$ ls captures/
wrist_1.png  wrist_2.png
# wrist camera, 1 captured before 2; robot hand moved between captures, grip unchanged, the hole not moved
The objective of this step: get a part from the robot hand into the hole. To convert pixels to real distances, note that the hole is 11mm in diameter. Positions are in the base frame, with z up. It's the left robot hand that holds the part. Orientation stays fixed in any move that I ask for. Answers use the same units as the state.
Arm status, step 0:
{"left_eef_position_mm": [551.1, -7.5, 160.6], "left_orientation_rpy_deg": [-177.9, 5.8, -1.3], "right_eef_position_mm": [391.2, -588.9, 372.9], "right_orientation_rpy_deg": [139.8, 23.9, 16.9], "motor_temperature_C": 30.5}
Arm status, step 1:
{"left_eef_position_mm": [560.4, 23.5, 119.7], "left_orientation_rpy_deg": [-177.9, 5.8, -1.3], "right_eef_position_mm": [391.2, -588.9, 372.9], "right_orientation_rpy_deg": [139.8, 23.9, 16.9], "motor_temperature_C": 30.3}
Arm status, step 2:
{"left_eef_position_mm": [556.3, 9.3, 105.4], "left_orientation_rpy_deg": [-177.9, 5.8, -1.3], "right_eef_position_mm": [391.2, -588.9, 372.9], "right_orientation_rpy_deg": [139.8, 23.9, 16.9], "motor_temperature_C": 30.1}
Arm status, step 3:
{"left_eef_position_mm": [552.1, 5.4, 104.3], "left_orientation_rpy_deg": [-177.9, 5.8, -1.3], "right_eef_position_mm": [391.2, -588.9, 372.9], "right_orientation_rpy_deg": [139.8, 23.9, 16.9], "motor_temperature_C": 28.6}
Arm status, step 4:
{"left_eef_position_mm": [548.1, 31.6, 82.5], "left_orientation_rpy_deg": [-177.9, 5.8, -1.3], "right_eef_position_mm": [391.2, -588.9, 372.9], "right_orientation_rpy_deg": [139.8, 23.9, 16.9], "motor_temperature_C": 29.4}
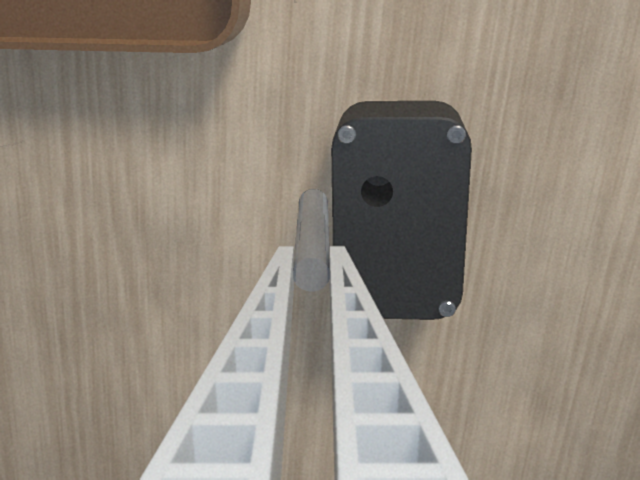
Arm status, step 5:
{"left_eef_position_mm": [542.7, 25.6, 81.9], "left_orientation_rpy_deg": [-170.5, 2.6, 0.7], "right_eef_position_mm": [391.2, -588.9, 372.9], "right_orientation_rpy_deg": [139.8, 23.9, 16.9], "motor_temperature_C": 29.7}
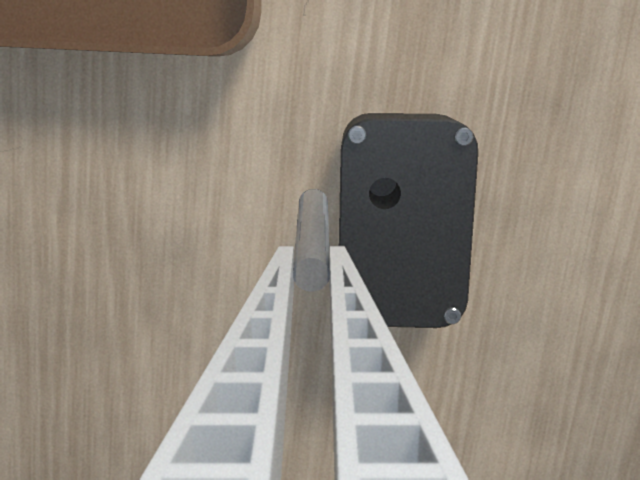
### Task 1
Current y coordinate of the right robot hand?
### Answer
-588.9 mm
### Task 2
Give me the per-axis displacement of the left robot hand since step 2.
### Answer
[-13.6, 16.3, -23.5]
